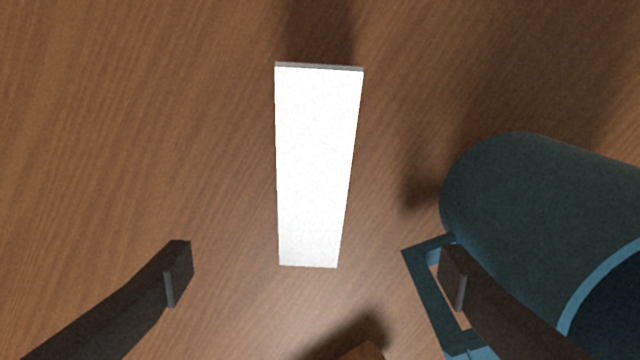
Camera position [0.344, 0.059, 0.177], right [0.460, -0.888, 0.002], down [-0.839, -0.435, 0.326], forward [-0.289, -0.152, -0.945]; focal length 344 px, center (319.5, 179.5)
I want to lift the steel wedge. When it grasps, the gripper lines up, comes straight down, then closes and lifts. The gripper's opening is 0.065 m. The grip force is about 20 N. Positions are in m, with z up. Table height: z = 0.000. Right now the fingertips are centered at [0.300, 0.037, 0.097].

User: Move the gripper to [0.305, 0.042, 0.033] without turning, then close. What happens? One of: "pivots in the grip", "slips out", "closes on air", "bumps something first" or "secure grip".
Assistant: closes on air

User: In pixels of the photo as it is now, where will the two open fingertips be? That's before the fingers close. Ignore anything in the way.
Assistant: [237, 164] and [387, 167]
